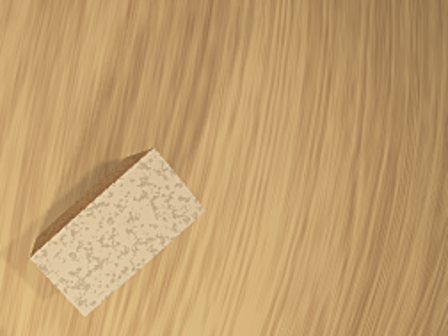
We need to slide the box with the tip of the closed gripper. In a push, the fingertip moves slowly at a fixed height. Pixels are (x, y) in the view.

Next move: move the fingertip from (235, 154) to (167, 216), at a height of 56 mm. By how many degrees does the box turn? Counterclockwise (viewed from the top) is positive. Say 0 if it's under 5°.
-10
